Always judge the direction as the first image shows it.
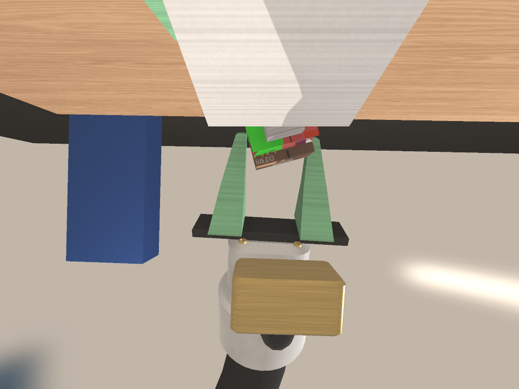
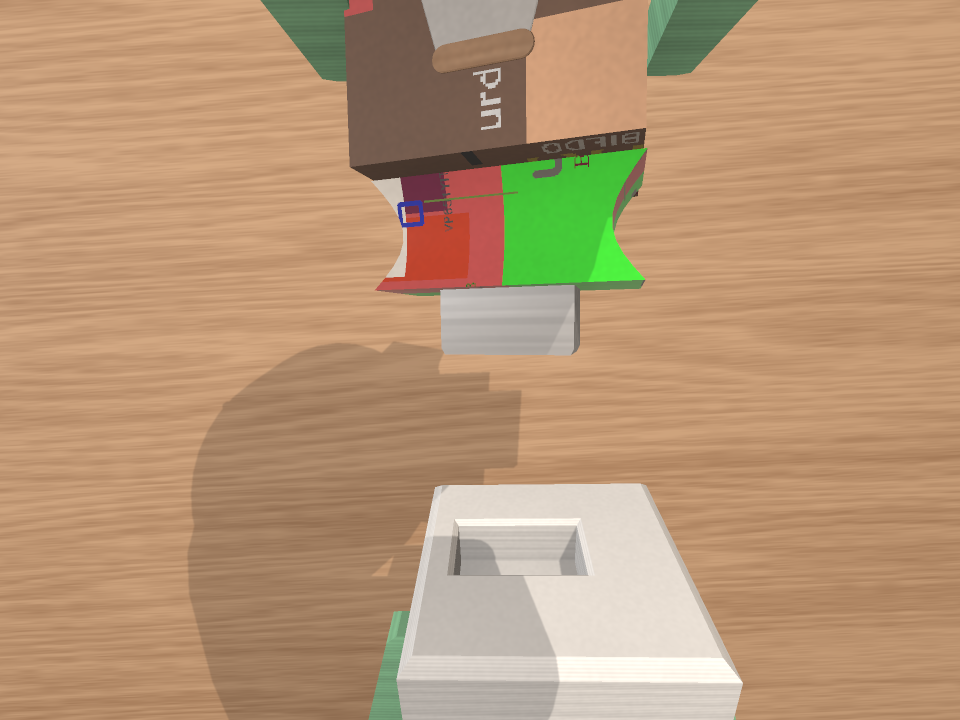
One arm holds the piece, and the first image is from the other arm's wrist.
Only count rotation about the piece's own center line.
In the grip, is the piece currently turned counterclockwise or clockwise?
Counterclockwise
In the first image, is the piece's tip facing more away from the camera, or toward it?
Toward
